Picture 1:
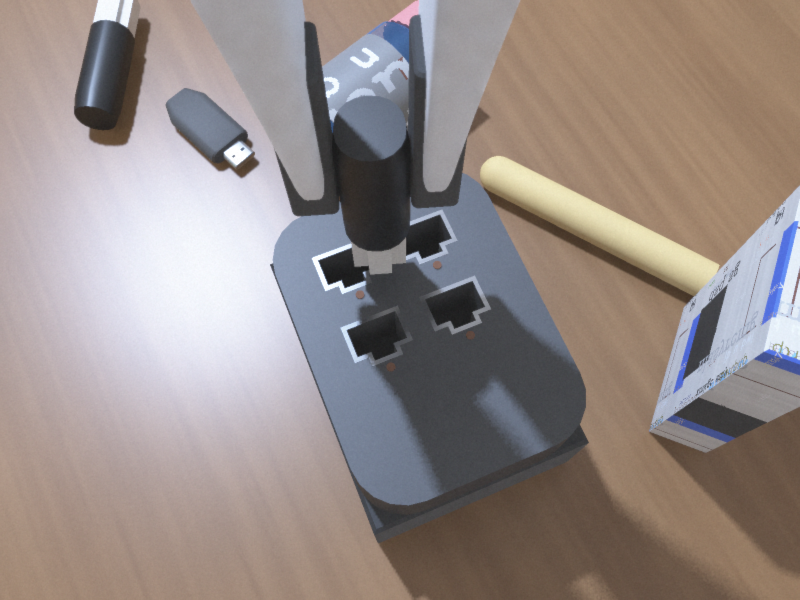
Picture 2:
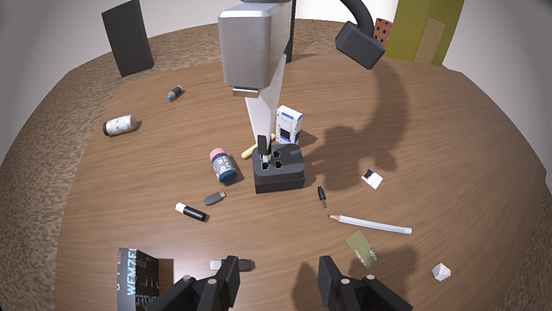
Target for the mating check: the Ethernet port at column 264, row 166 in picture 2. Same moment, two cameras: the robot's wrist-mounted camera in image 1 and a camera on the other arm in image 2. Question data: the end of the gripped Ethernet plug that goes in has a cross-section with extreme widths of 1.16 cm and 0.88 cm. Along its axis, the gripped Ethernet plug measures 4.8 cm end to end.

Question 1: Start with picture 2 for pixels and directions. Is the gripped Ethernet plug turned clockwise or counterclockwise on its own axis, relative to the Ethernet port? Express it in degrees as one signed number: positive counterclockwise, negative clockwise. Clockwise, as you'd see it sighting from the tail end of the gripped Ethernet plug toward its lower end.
-18
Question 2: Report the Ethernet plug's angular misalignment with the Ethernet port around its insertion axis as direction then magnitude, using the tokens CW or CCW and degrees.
CW 18
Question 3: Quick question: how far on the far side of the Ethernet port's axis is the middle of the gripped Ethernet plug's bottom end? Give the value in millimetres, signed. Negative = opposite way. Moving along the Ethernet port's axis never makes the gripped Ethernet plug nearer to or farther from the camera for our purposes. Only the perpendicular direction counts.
7.5
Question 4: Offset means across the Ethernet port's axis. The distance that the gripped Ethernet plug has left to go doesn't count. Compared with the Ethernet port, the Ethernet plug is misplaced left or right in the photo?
Right
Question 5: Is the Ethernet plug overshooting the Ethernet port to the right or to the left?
right
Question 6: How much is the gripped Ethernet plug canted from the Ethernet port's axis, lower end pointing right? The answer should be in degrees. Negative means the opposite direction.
1
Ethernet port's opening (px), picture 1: (346,263)
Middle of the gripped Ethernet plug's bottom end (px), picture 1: (379,252)
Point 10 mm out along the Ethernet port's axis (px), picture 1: (343,245)
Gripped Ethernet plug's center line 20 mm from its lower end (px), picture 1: (376,209)
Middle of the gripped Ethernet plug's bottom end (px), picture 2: (266,158)
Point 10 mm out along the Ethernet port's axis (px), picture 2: (264,161)
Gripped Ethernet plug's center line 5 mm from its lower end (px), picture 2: (266,156)
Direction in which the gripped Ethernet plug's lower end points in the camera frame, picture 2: [-0.03, 0.65, 0.76]
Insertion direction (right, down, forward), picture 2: [-0.04, 0.65, 0.76]
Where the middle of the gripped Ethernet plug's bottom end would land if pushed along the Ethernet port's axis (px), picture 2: (266,161)
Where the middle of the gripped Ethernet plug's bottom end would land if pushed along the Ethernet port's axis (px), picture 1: (380,264)
